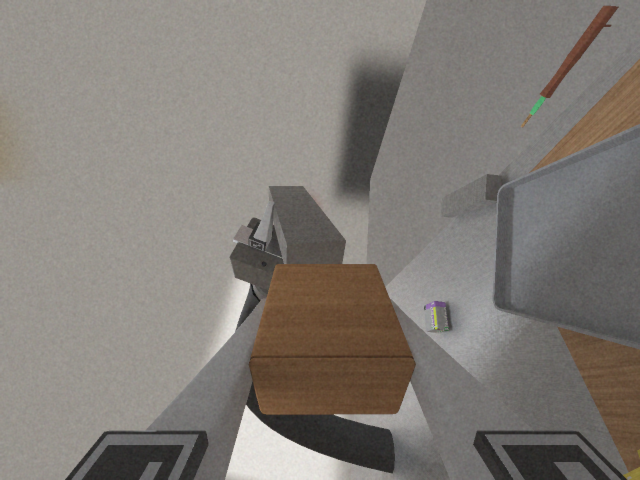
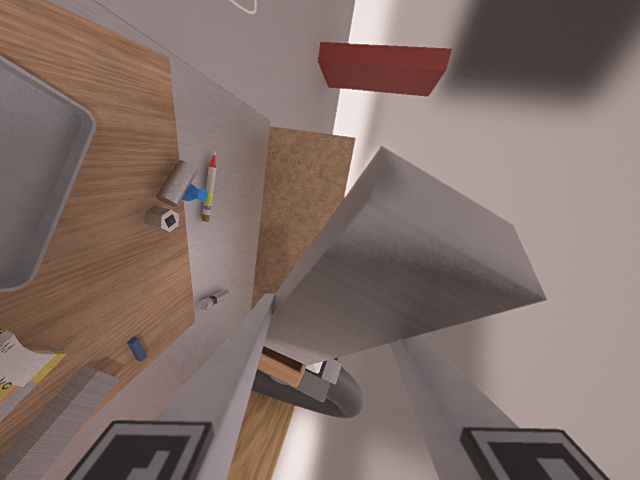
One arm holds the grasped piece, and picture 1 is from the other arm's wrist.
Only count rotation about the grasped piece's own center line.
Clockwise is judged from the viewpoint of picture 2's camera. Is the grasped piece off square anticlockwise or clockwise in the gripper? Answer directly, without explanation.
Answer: Clockwise
